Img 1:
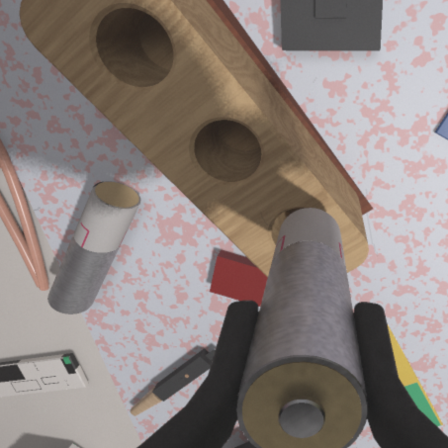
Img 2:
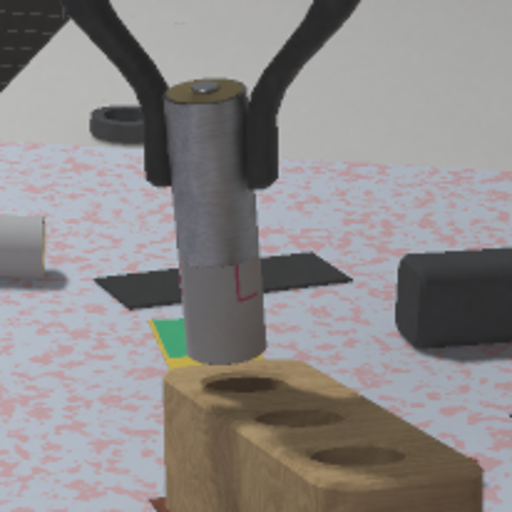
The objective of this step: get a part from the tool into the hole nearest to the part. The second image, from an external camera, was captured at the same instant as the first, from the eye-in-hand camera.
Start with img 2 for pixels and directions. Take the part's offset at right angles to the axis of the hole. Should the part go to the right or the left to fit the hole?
It should go to the right.
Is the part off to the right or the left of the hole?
It's off to the left.
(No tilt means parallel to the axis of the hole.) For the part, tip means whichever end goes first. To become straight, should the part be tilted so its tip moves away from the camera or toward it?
It should be tilted so its tip moves toward the camera.
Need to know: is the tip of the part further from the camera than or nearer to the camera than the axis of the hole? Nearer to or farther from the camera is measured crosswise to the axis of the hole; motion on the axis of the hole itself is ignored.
Nearer
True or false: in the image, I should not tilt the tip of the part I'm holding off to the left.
False
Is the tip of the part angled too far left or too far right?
Too far right
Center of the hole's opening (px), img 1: [301, 235]
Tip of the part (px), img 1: [310, 236]
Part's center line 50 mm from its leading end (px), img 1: [305, 331]
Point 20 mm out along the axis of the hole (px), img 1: [298, 271]
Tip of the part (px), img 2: [226, 350]
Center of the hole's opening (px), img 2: [247, 381]
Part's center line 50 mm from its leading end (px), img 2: [211, 167]
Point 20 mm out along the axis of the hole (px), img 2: [246, 306]
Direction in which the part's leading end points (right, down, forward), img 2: [0.09, 0.87, 0.48]
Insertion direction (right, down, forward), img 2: [0.02, 0.95, 0.30]
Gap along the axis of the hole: 9.6 mm
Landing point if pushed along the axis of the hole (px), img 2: [227, 386]
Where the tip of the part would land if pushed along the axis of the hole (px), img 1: [310, 221]
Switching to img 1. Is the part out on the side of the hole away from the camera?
No
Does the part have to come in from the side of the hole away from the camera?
No
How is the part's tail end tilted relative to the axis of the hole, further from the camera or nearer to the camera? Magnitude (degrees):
Nearer, 12°
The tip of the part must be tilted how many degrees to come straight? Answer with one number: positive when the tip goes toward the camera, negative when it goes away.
+12°
